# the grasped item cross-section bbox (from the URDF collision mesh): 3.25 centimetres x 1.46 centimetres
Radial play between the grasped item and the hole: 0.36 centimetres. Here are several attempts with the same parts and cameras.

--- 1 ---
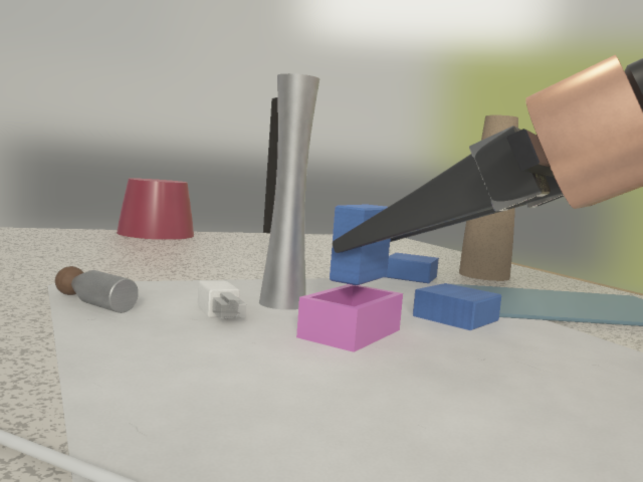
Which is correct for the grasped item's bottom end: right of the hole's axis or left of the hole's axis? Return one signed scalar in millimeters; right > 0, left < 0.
1.8
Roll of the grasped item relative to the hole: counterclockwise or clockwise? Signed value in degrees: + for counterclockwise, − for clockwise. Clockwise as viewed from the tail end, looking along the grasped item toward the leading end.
2.0

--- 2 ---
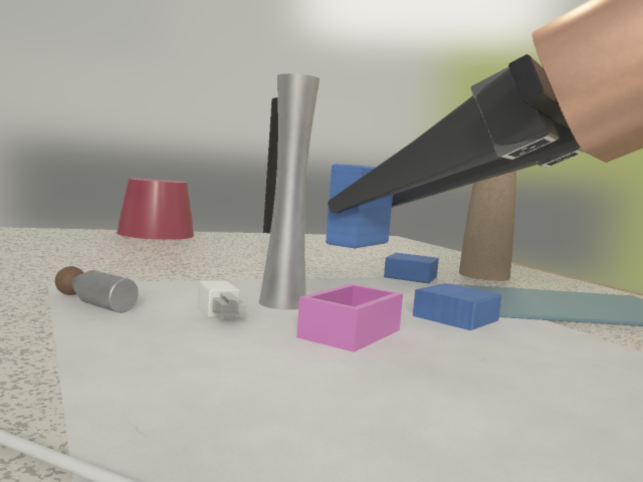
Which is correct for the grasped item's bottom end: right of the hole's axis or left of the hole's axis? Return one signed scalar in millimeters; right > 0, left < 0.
0.0
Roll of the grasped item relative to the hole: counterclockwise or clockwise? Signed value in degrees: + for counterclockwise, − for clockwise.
0.0

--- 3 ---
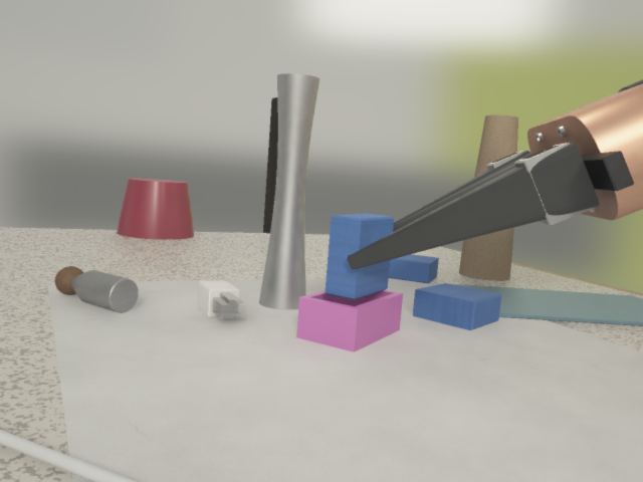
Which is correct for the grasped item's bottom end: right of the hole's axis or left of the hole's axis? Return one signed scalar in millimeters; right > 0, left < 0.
1.5
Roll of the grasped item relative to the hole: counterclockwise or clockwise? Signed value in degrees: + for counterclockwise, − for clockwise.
0.0

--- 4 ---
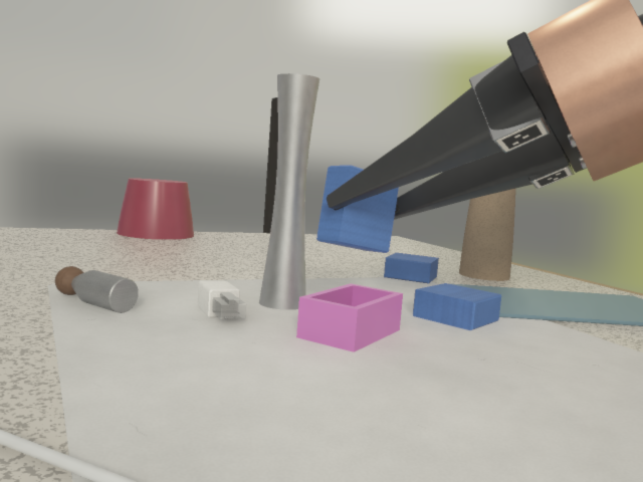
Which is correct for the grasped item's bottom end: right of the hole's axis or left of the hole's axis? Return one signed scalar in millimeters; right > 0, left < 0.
-2.1
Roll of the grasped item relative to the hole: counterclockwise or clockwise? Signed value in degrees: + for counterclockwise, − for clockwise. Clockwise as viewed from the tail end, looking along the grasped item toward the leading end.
-18.1

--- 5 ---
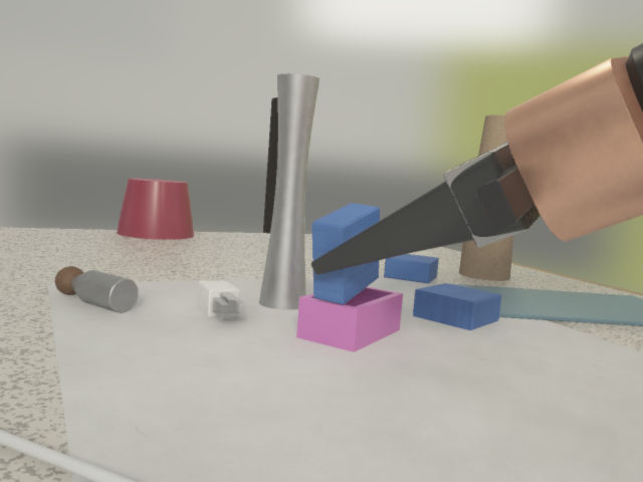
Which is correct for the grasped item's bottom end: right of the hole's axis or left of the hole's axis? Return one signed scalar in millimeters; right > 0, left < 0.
-3.0
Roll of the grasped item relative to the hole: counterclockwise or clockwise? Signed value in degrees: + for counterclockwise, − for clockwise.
0.2

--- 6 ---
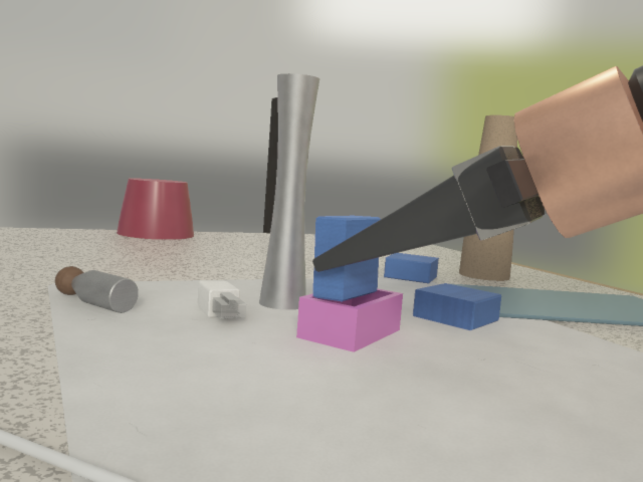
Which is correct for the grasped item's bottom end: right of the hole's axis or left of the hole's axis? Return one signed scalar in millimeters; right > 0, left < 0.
-3.4
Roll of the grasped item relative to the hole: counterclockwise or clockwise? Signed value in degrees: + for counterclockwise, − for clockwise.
0.0

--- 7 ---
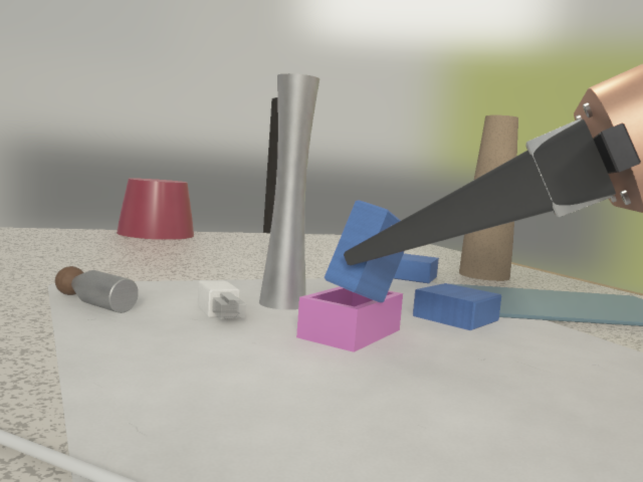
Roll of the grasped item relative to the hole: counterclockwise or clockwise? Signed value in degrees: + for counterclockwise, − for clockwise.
1.3
